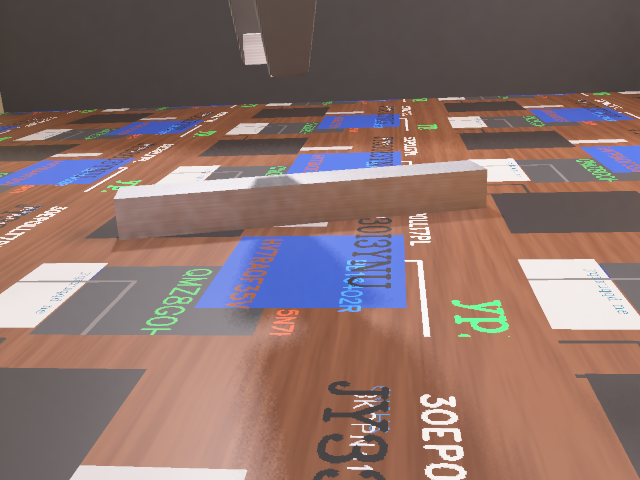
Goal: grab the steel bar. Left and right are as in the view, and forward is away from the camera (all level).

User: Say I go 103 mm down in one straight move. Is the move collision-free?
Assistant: No
